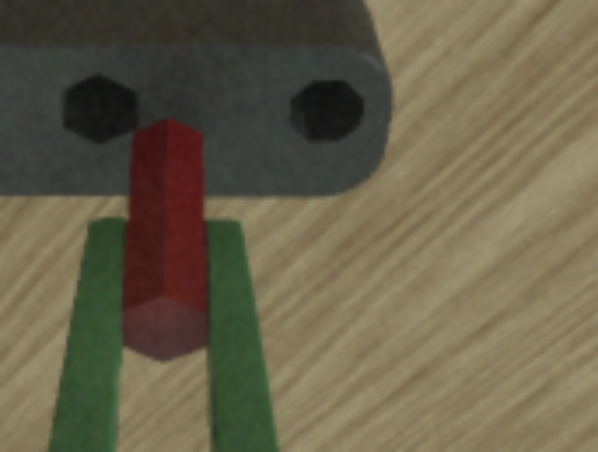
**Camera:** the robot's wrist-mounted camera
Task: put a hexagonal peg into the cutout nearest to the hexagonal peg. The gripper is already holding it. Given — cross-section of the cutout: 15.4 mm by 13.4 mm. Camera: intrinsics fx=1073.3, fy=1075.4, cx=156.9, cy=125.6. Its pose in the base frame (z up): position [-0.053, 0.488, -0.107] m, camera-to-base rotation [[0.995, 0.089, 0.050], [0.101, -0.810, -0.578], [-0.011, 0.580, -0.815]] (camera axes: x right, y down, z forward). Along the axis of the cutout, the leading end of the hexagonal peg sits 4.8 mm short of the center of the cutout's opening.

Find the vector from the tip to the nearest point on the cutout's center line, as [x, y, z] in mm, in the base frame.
[-12.5, 3.8, 0.0]
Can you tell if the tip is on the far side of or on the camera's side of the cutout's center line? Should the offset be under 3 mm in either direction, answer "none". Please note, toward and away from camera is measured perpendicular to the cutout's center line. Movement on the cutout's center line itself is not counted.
Far side
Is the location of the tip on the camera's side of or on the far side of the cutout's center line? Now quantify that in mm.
4.4 mm to the far side
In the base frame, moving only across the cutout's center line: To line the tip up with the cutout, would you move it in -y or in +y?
+y
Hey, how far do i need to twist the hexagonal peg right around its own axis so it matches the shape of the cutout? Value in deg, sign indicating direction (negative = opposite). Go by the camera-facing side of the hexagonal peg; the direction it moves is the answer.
0
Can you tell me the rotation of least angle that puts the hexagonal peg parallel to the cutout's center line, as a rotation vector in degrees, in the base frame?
[-1, 0, 0]
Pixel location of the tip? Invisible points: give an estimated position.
(167, 149)
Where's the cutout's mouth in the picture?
(99, 110)
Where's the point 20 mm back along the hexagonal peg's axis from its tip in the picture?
(165, 226)
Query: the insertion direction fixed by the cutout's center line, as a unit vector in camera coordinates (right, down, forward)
[0.01, -0.58, 0.81]
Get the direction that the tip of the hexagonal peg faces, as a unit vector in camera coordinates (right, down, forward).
[0.02, -0.60, 0.80]
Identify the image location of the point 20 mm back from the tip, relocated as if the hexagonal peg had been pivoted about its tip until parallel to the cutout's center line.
(167, 224)
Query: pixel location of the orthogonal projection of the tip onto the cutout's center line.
(98, 126)
